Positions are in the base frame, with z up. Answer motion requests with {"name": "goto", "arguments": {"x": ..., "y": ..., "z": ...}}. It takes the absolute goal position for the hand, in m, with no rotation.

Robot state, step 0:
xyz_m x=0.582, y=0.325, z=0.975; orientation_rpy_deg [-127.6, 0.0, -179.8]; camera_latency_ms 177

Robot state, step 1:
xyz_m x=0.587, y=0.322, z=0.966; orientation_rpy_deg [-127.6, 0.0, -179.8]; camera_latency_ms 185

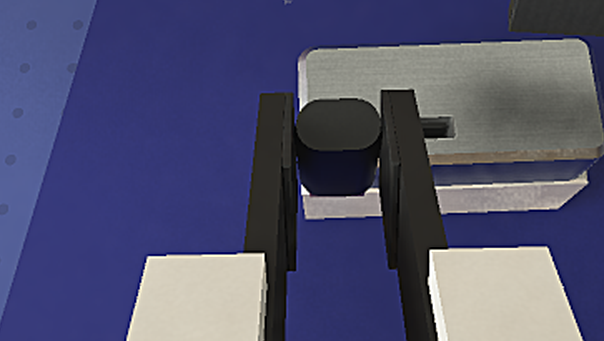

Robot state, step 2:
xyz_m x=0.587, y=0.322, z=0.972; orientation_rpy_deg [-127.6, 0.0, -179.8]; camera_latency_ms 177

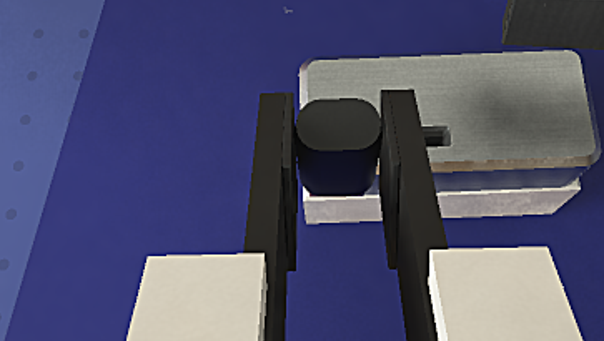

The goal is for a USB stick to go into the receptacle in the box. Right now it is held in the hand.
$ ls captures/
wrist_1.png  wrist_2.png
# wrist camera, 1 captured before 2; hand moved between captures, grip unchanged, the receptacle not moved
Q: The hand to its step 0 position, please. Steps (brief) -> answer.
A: Now at x=0.587, y=0.322, z=0.972
Move by x=-0.005, y=0.003, z=0.003
x: 0.587 - 0.005 = 0.582
y: 0.322 + 0.003 = 0.325
z: 0.972 + 0.003 = 0.975
Final answer: {"name": "goto", "arguments": {"x": 0.582, "y": 0.325, "z": 0.975}}
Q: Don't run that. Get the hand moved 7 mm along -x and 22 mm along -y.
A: {"name": "goto", "arguments": {"x": 0.580, "y": 0.300, "z": 0.972}}
